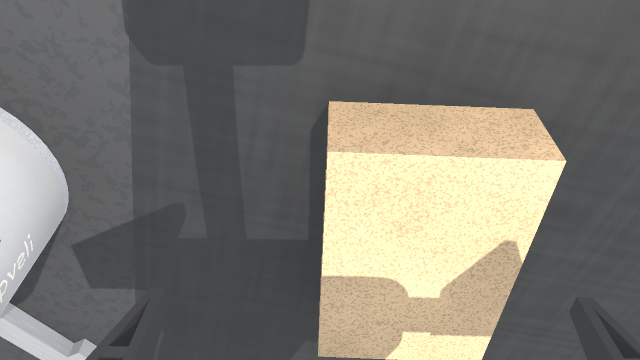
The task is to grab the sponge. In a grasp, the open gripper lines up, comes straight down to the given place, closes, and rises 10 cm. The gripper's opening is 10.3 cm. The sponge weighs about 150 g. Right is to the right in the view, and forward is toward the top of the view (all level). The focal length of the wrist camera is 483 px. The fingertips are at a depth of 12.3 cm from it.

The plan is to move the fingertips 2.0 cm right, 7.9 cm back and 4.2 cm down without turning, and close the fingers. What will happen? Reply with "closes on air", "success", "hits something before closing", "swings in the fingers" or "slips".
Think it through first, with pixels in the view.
Open fingertips: (278, 335) and (522, 340)
Their height above the table: 1.9 cm
Way in: clear.
The fingers overlap it by 1.0 cm from their tips.
Width at the pads: 6.5 cm
Once gripped, the pads press on it head-on.
Weight: about 150 g
Center of mass: (413, 247), 5.0 cm horizontally from the middle of where it's gripped
The pads can hold that.
Answer: success
